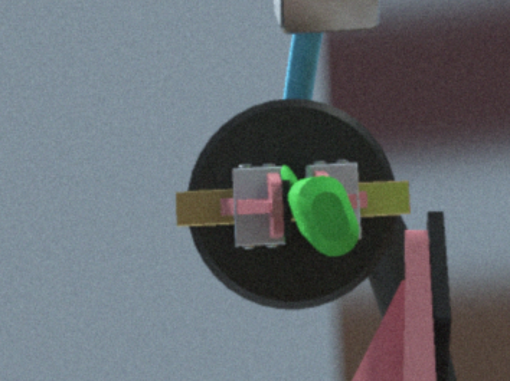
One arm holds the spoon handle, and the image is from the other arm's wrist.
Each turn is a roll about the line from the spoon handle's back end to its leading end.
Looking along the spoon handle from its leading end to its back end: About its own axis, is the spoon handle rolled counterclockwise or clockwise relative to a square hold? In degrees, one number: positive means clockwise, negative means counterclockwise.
-19
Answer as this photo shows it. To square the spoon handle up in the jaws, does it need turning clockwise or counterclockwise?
clockwise
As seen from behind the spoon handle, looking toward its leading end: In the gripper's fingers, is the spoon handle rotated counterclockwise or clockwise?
clockwise
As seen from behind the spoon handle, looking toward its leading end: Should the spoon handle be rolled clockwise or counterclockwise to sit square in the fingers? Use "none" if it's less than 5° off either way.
counterclockwise
